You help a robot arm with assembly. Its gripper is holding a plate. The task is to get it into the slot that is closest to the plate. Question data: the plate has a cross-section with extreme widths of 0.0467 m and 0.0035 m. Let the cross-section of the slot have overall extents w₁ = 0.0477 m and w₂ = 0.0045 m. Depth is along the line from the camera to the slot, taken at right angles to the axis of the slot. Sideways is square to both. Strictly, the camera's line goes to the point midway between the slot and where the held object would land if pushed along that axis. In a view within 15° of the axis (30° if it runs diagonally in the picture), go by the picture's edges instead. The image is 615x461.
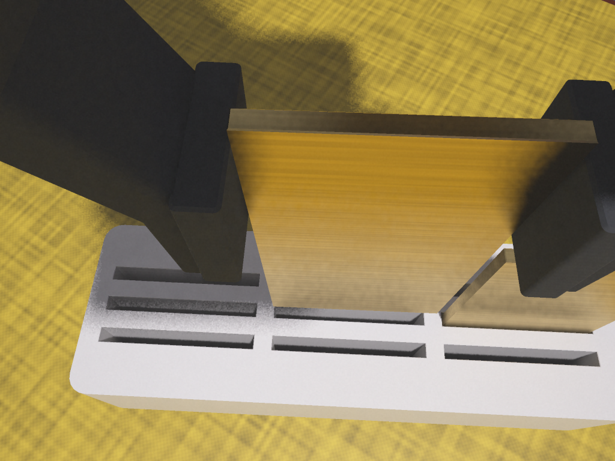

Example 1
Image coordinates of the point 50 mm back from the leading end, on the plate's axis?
(376, 235)
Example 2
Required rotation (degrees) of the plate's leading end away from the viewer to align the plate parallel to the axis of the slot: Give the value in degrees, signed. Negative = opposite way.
-3
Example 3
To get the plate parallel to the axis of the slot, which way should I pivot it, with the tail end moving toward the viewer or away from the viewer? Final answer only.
Away
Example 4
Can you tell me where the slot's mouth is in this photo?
(349, 314)
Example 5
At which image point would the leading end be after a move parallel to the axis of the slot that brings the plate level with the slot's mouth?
(349, 319)
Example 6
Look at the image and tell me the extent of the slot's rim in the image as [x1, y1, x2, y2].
[273, 304, 424, 325]
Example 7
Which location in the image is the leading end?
(354, 304)
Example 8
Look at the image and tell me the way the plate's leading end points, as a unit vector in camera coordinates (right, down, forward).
[0.01, 0.41, 0.91]
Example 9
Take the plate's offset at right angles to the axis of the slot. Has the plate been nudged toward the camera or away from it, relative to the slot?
Toward it
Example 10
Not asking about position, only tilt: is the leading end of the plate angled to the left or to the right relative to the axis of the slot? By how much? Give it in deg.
Right, 1°
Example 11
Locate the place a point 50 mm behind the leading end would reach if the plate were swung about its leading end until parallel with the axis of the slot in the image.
(381, 225)
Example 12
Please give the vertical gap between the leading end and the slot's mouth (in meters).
0.0161 m
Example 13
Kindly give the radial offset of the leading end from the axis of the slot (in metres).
0.0017 m
